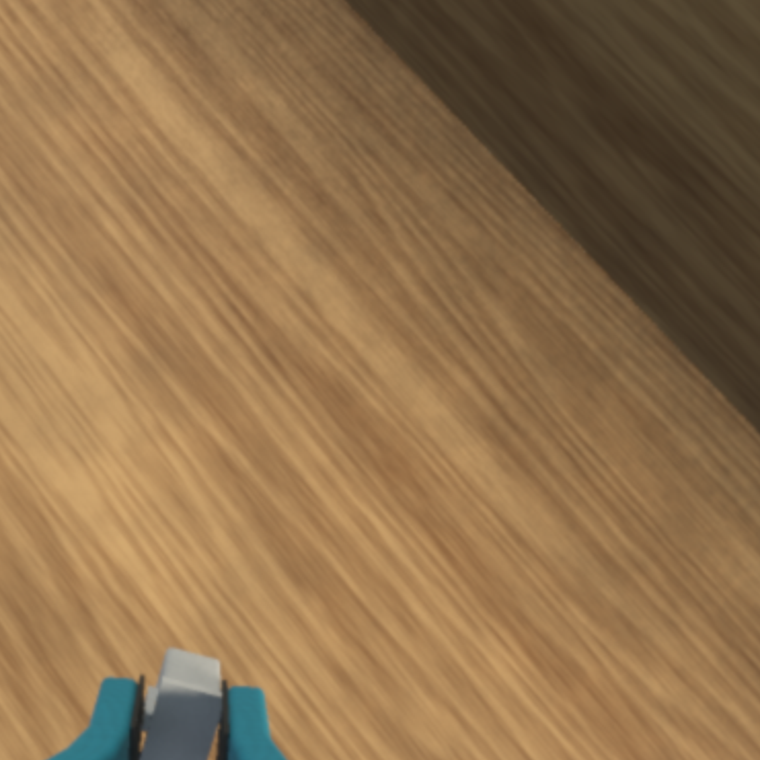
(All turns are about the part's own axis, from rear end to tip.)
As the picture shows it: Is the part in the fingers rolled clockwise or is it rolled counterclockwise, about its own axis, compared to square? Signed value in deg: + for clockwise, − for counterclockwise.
12
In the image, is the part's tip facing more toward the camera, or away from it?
Away
